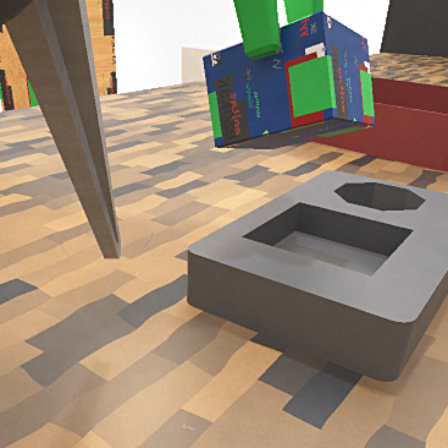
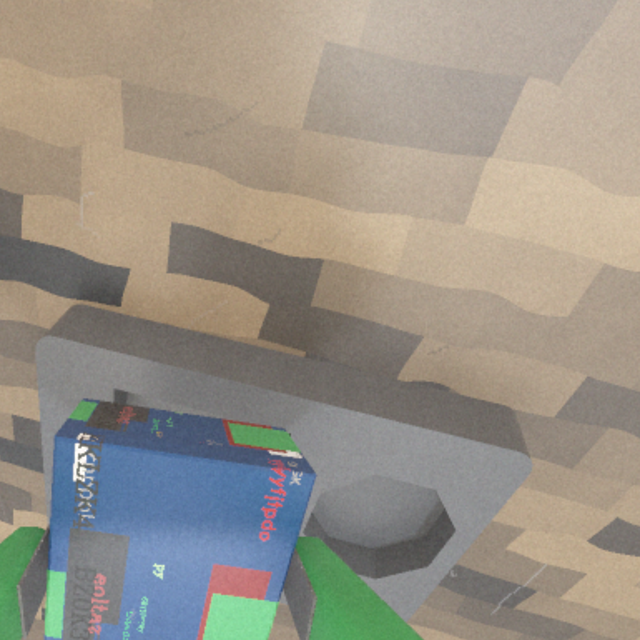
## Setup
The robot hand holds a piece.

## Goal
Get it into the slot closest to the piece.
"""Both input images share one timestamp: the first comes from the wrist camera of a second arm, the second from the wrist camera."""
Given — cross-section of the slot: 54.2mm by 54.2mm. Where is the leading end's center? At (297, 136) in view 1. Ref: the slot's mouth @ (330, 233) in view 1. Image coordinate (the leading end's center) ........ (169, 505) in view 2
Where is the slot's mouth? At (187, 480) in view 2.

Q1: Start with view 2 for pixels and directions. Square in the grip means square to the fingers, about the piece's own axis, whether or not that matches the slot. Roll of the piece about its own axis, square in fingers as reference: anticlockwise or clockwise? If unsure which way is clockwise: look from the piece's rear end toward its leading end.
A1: Clockwise
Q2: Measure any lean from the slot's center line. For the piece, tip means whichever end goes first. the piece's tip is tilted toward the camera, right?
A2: no
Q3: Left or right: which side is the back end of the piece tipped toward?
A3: Right
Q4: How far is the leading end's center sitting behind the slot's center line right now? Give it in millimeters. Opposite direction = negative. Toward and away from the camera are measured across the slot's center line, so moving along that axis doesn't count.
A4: -20.7
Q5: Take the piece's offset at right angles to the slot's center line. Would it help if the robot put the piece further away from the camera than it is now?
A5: Yes
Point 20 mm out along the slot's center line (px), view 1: (338, 186)
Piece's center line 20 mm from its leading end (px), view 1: (291, 84)
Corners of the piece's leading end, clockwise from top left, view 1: (217, 147), (332, 119), (373, 126), (271, 149)
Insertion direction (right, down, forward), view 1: [-0.03, 0.85, 0.52]
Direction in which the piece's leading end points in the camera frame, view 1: [0.15, 0.97, 0.18]
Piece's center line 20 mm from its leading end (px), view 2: (168, 540)
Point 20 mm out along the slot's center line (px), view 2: (172, 520)
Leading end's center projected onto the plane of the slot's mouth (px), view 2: (199, 428)
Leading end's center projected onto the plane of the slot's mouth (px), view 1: (286, 221)
